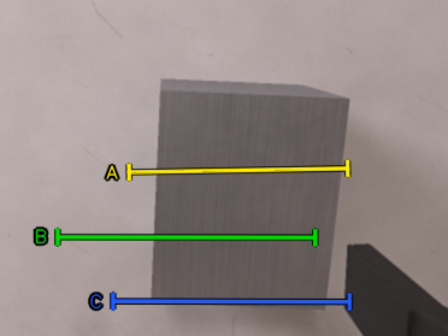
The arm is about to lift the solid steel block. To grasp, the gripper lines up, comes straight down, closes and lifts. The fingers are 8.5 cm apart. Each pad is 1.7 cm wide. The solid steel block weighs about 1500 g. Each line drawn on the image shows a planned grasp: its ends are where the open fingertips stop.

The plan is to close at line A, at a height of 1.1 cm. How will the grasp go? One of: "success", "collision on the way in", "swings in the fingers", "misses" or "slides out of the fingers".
success
